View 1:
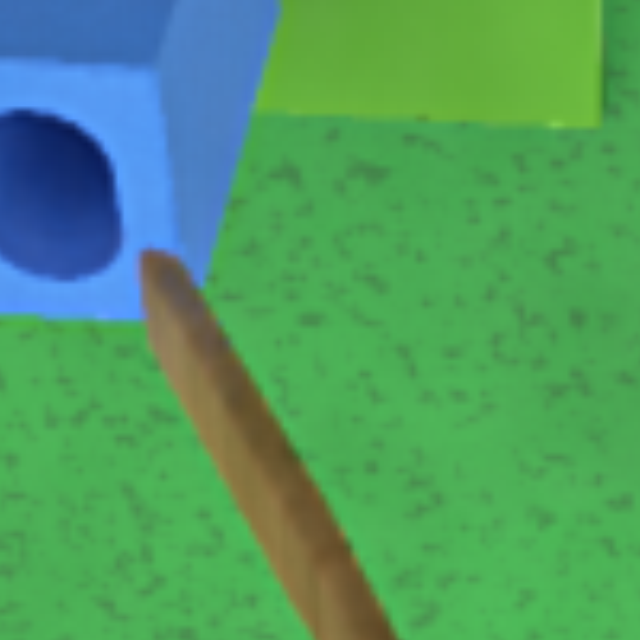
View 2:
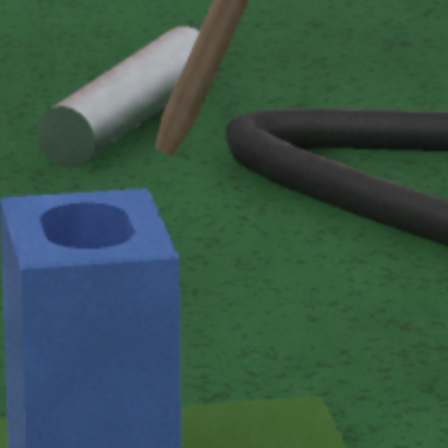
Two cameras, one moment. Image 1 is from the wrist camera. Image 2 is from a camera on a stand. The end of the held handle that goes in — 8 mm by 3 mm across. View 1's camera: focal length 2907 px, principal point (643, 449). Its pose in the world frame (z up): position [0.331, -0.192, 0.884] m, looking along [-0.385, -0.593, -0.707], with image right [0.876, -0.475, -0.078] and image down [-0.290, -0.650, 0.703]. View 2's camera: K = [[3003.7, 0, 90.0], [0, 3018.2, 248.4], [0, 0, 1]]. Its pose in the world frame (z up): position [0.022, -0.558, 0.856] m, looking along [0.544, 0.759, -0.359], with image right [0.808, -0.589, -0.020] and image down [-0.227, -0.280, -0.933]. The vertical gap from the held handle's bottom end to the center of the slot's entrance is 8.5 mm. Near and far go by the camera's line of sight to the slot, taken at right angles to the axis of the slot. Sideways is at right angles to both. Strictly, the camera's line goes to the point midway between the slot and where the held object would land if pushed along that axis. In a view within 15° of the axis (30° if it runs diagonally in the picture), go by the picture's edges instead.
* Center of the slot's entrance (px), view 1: (44, 197)
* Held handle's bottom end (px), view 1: (151, 278)
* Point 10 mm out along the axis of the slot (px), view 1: (11, 290)
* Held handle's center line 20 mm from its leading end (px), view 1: (231, 417)
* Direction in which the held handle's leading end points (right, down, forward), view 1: [-0.39, -0.49, 0.78]
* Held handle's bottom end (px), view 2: (163, 152)
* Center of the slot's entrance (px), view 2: (86, 225)
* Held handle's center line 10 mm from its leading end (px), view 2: (197, 75)
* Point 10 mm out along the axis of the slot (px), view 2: (85, 146)
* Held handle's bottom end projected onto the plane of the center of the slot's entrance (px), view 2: (164, 218)
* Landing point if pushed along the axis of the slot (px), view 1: (175, 199)
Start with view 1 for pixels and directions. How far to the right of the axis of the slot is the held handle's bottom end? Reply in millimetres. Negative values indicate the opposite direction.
9
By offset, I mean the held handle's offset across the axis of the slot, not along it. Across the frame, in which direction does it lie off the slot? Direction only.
right
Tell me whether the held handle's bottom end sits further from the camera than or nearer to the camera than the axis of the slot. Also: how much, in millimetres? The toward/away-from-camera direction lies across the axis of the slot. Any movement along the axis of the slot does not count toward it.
4 mm nearer
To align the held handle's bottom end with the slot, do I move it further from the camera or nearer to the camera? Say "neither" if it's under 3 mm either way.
Further
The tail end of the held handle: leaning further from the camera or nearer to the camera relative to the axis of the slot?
Nearer
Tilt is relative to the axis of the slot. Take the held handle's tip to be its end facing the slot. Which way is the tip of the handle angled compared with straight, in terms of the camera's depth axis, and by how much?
Away from the camera, 22°
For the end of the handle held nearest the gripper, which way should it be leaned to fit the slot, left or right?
left
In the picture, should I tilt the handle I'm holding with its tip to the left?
No
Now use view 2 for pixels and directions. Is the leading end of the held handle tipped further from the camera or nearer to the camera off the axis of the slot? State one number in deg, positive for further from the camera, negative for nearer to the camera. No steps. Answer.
-17
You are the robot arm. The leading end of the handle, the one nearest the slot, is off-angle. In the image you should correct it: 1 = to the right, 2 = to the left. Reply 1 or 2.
1
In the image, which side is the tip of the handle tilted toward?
Left
